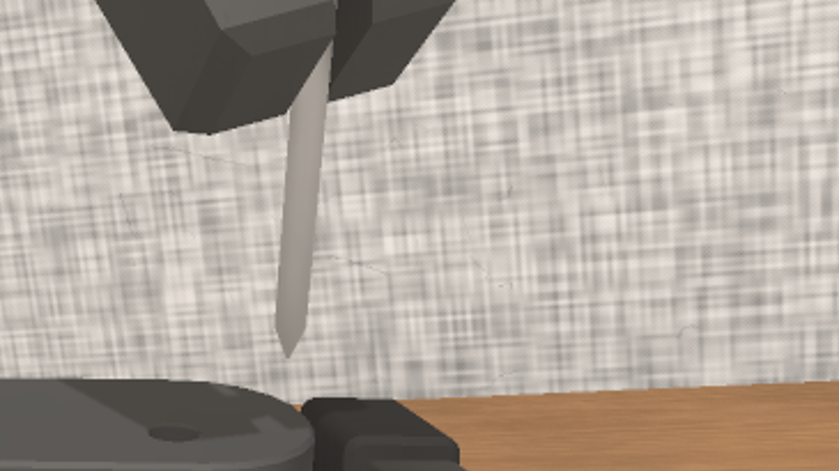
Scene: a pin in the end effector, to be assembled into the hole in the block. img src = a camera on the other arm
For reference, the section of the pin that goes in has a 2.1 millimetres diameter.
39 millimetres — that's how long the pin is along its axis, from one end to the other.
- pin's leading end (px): (287, 356)
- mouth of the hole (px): (173, 432)
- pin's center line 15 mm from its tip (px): (301, 194)
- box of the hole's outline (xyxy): [147, 423, 199, 440]
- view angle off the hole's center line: 71°
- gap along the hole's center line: 5 mm
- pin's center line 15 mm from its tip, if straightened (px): (304, 140)
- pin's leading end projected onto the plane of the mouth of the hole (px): (282, 420)
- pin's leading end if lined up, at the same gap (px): (177, 367)
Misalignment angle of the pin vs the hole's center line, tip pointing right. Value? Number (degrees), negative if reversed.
1
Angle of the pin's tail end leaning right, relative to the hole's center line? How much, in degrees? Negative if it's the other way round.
-1
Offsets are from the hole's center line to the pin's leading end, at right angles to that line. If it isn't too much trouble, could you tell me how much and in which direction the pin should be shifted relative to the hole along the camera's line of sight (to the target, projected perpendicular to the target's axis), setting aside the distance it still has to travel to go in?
4 mm toward the camera
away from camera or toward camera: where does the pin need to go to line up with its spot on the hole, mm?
toward camera, 4 mm
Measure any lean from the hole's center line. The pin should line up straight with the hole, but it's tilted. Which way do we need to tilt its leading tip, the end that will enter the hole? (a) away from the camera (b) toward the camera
b
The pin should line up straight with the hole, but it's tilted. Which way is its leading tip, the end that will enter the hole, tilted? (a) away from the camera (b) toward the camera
a
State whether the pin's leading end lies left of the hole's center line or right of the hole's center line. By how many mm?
7 mm right
